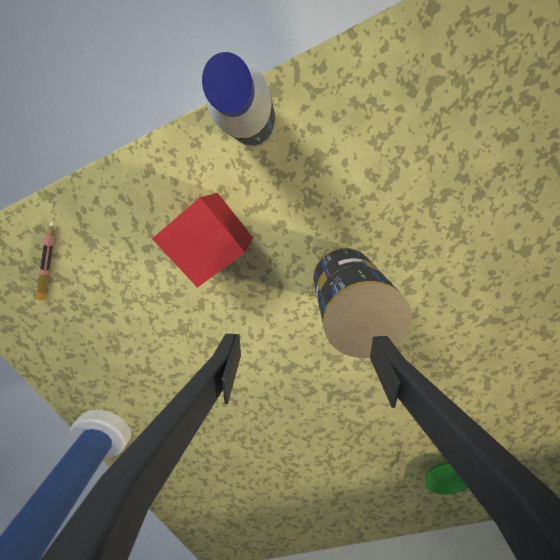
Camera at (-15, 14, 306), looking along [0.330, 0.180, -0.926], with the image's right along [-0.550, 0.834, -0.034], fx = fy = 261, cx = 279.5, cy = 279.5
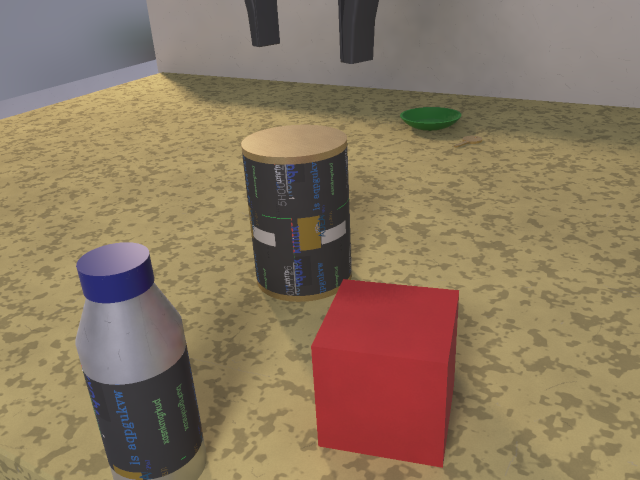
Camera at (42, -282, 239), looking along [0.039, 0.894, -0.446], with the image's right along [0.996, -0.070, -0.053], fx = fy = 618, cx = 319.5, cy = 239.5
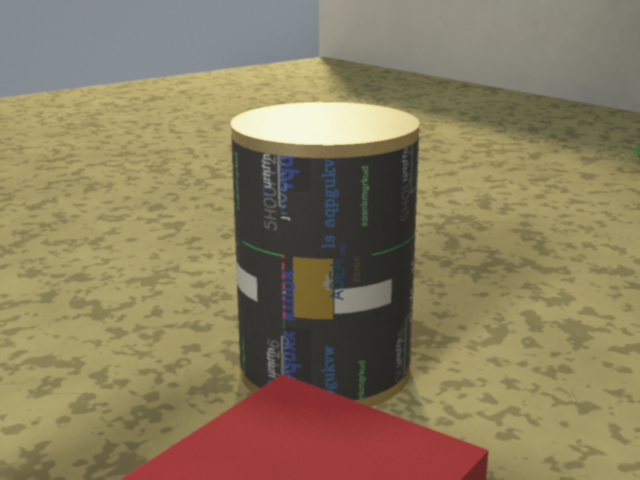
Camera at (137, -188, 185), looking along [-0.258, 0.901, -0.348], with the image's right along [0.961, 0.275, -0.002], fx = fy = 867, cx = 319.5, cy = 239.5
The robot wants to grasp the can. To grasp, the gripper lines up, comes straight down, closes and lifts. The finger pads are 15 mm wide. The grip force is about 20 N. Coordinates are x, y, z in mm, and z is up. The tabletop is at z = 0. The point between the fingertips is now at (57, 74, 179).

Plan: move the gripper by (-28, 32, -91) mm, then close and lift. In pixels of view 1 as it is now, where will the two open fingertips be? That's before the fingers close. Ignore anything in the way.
(304, 279) and (390, 280)

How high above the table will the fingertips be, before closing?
88 mm

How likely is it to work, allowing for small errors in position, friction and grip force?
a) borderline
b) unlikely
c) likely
b

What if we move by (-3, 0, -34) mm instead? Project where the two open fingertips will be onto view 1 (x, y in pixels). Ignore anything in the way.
(251, 312) and (359, 313)

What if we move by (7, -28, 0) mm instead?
(191, 330) and (323, 332)
